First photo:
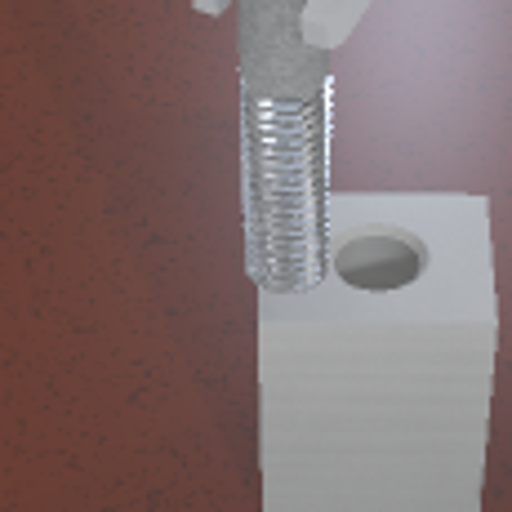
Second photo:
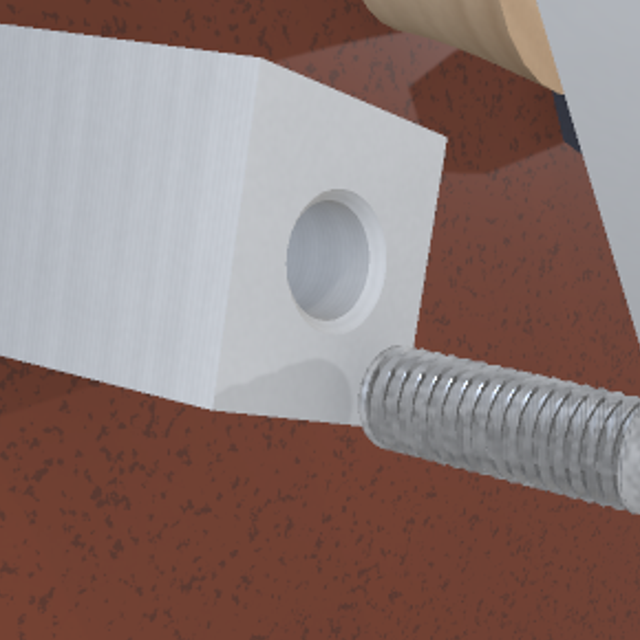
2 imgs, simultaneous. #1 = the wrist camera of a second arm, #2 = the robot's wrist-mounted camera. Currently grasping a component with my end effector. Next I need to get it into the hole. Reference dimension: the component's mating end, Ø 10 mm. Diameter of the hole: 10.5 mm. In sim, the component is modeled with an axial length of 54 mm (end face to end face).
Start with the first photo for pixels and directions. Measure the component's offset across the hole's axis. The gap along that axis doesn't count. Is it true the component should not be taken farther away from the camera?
No
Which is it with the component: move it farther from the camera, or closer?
Move it farther from the camera, 6 mm.
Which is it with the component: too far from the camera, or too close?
Too close to the camera, 6 mm.
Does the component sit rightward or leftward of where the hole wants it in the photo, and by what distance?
Leftward, 11 mm
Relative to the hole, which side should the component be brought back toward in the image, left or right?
Right
